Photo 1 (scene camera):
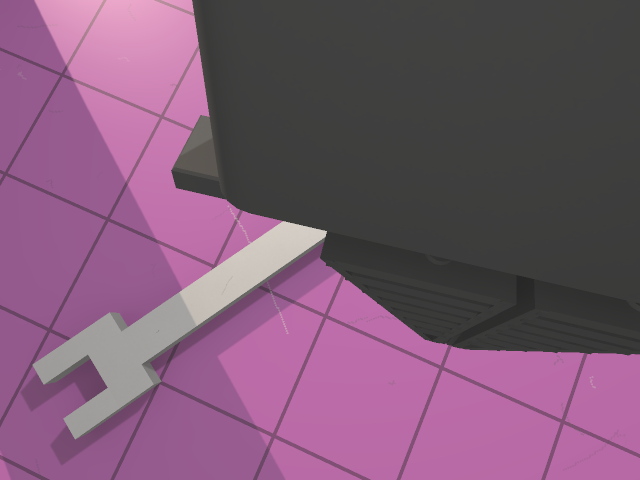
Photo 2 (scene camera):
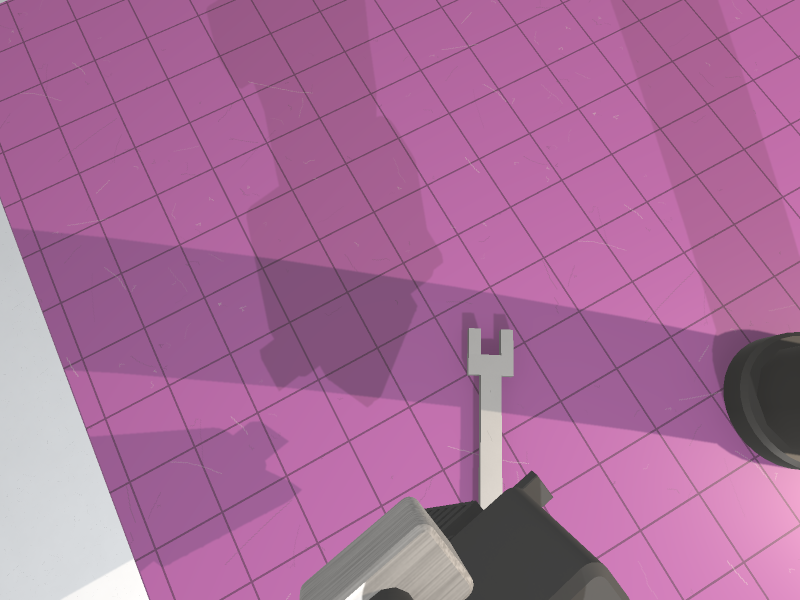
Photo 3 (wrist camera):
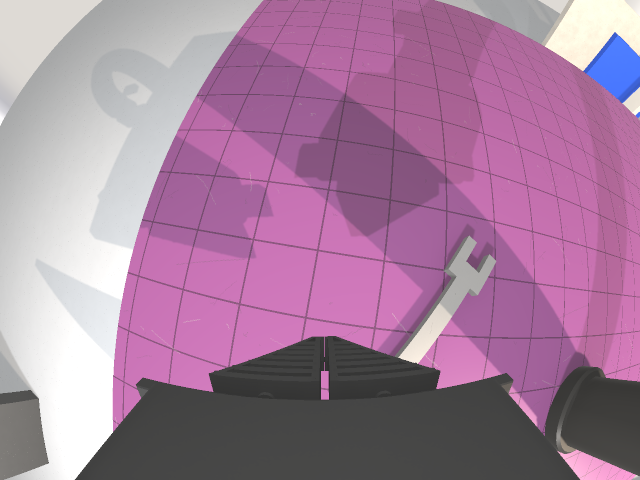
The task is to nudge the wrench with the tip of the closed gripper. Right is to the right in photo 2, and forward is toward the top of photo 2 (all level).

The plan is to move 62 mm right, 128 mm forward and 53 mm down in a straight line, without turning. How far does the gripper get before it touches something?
About 110 mm
